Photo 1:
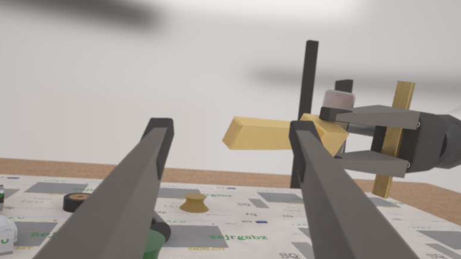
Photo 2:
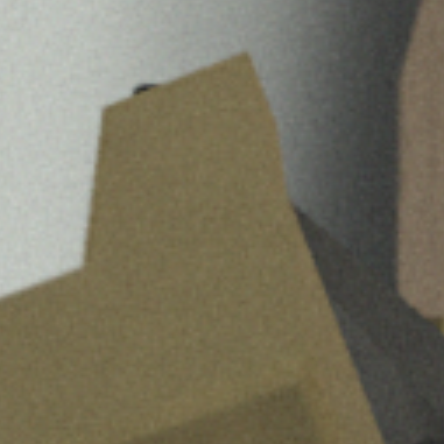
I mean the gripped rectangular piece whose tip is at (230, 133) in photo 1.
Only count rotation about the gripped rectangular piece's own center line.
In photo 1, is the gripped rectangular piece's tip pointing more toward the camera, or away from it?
Toward
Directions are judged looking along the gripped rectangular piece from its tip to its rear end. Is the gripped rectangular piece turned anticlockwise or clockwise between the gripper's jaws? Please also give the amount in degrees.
22° clockwise
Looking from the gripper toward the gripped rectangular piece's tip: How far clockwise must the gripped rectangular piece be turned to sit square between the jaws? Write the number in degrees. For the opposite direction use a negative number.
22
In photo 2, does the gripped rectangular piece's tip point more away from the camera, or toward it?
Away
